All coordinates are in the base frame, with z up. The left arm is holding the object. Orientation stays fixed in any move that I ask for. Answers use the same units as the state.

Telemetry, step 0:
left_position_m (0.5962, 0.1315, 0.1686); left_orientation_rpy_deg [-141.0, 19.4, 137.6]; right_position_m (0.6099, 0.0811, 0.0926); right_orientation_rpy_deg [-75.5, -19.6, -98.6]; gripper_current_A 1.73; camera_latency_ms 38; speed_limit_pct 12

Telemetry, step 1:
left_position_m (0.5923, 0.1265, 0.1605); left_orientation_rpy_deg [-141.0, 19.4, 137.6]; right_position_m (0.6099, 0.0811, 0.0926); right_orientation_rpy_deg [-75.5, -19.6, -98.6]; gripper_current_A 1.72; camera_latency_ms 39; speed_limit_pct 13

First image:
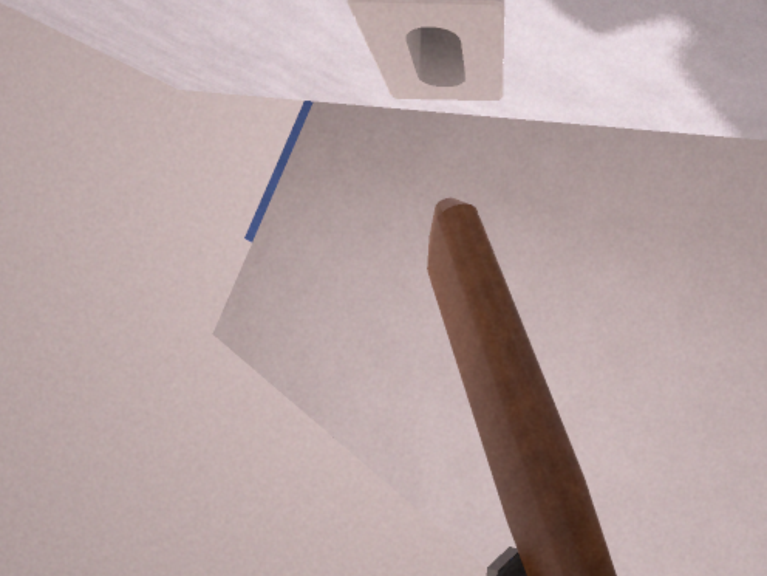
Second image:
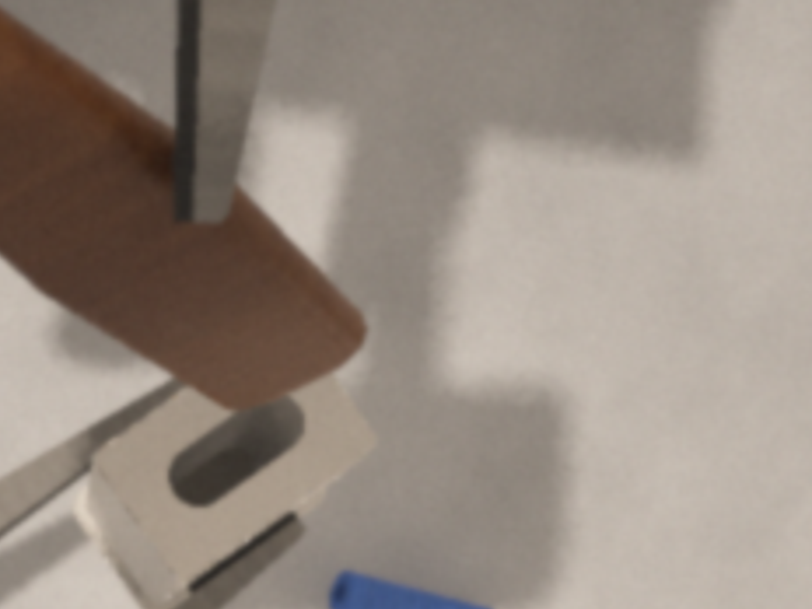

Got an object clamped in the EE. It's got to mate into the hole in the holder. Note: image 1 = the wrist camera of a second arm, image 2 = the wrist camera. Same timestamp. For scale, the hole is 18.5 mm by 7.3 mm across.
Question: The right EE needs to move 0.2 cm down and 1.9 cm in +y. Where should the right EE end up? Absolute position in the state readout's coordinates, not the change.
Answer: (0.6099, 0.1001, 0.0906)
